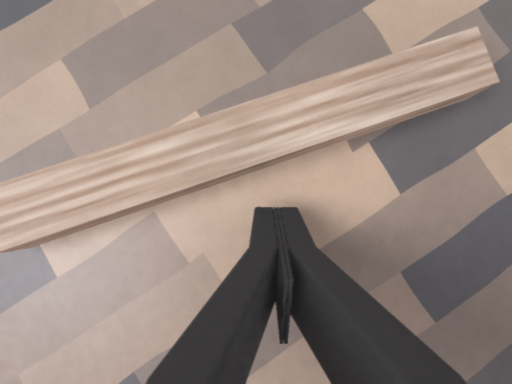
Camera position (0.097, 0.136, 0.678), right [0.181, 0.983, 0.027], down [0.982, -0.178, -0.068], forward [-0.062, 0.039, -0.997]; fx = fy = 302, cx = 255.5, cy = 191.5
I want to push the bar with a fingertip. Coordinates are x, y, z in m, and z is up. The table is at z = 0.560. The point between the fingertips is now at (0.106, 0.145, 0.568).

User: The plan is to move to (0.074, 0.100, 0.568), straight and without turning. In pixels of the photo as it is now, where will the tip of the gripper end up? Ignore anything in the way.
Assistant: (138, 167)

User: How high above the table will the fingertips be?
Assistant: 0.008 m

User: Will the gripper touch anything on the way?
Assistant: Yes.

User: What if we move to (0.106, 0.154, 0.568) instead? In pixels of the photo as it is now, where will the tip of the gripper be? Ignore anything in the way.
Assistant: (300, 228)

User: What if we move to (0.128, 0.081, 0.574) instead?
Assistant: (100, 335)
